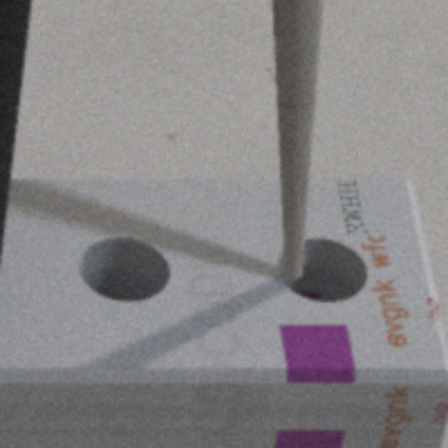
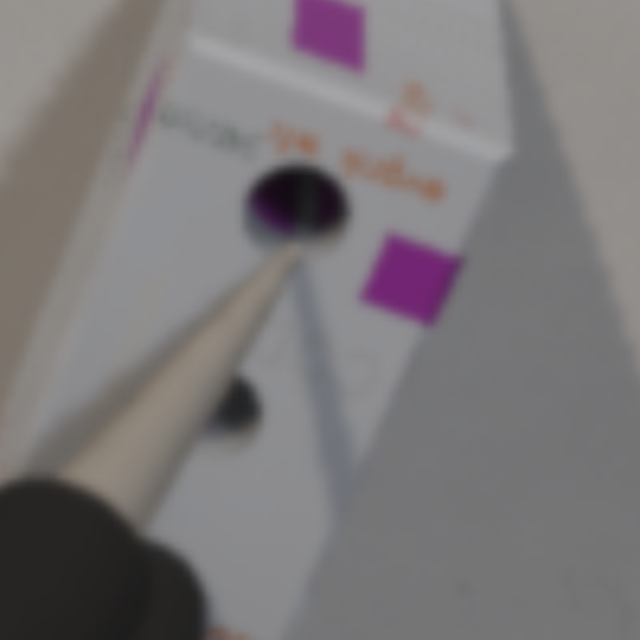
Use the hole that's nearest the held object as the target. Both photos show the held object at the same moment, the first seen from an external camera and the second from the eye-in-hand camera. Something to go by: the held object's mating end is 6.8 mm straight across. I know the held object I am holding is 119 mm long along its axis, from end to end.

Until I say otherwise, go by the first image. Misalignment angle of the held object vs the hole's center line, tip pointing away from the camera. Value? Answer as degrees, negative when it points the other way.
-10
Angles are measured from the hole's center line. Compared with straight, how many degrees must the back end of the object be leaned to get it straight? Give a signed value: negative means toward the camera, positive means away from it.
-10°
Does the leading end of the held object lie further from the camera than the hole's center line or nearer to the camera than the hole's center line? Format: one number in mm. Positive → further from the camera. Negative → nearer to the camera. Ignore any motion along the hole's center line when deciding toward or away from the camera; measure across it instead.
-1.5
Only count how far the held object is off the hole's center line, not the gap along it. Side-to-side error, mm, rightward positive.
-2.2 mm
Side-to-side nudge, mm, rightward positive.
2.2 mm
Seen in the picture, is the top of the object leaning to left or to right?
left
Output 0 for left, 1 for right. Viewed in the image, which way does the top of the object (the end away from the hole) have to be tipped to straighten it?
1
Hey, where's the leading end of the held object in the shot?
(293, 274)
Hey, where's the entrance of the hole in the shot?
(322, 270)
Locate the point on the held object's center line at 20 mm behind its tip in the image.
(297, 62)
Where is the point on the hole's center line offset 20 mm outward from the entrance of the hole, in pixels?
(358, 87)
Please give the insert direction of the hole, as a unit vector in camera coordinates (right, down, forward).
[0.00, 0.70, 0.72]
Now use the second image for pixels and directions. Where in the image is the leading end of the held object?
(293, 251)
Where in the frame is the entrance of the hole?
(296, 214)
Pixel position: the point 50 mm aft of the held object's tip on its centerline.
(75, 540)
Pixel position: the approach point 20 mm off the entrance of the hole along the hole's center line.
(288, 312)
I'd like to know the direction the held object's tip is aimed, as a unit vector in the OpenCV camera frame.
[0.41, -0.38, 0.83]
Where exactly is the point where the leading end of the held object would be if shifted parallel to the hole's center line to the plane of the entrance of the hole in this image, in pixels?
(293, 250)
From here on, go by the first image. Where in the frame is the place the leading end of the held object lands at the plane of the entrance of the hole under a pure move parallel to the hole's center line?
(292, 277)
